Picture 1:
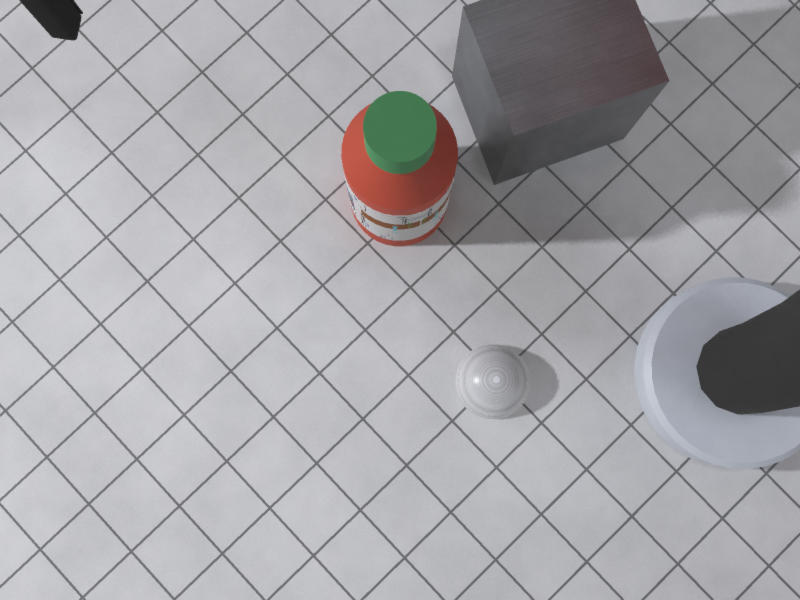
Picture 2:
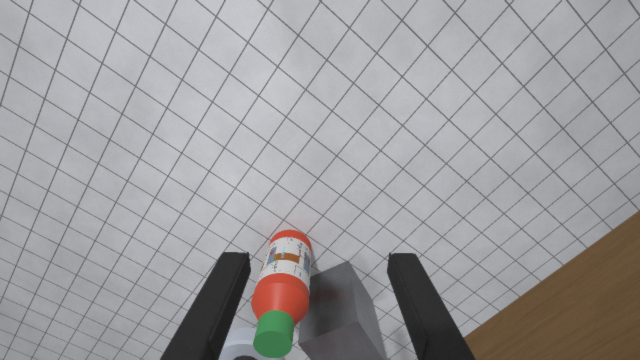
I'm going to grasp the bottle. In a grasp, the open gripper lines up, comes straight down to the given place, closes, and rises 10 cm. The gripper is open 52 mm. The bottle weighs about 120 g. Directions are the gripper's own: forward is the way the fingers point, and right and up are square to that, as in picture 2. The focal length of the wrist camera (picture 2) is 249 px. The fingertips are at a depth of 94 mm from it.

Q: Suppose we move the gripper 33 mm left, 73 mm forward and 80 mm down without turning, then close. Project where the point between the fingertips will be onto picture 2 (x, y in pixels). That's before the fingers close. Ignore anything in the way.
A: (275, 284)

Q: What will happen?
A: The fingers miss it, and close on air.

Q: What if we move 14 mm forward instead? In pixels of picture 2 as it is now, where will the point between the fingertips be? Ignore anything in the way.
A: (319, 240)

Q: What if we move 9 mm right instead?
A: (342, 262)

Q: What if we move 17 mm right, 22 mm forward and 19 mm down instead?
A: (354, 264)

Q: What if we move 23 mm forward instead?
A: (319, 229)
